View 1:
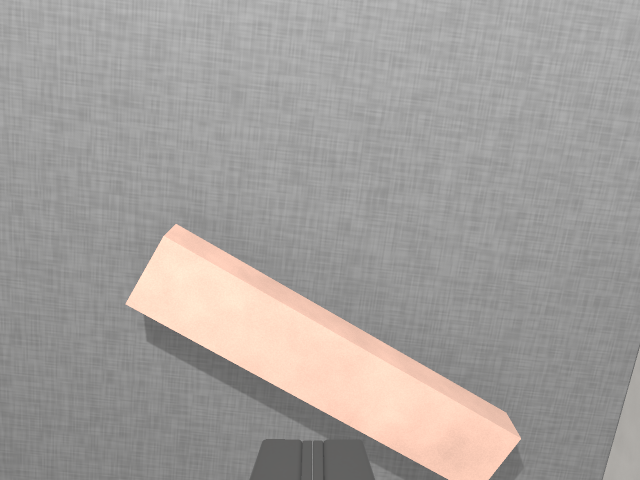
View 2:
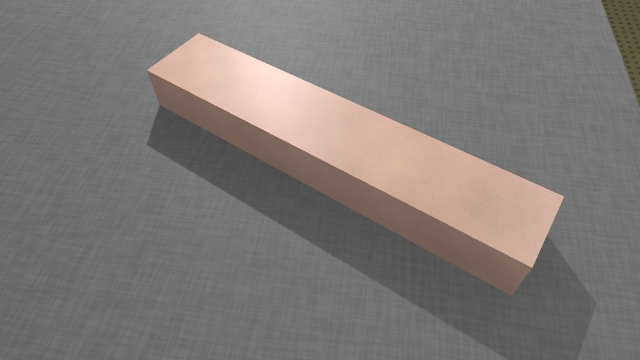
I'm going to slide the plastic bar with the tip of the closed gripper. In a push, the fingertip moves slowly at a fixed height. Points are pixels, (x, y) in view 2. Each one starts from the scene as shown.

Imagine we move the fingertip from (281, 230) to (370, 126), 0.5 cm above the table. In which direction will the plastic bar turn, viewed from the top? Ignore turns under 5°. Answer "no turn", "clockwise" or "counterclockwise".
counterclockwise

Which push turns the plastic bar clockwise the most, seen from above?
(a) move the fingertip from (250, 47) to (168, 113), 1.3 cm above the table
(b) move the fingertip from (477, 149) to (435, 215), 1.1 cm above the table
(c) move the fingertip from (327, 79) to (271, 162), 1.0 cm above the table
(b)

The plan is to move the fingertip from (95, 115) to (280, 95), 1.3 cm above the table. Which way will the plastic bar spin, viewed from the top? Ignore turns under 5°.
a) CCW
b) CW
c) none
b

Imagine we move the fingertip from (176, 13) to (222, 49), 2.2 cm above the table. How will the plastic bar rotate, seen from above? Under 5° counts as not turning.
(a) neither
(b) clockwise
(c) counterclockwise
a

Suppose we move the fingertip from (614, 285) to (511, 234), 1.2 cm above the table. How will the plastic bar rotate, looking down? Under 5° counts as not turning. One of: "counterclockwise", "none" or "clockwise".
none

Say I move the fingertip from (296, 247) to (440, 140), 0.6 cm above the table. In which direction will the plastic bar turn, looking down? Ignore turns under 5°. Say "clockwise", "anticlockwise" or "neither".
anticlockwise

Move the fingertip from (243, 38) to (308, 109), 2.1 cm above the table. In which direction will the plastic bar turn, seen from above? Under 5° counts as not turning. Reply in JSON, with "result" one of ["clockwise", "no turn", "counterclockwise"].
{"result": "counterclockwise"}

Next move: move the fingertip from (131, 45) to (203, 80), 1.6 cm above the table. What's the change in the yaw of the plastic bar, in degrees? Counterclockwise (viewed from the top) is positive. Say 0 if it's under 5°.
0

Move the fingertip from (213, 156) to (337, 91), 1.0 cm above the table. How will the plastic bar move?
It slides, and turns clockwise by about 35° (seen from above).

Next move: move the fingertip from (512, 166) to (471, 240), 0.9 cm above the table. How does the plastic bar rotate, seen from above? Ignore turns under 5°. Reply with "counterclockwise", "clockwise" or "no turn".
clockwise
